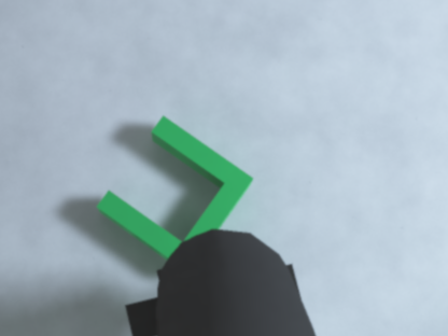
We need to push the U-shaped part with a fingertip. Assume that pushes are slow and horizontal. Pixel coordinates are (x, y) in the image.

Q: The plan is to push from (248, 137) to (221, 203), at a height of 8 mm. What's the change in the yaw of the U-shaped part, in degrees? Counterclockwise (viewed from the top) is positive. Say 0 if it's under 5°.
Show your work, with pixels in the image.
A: In the image, it goes mostly down.
The center of mass is at (184, 202).
The push's line passes right of the center of mass.
Pushing down, right of the center of mass, turns it clockwise.
Answer: -17
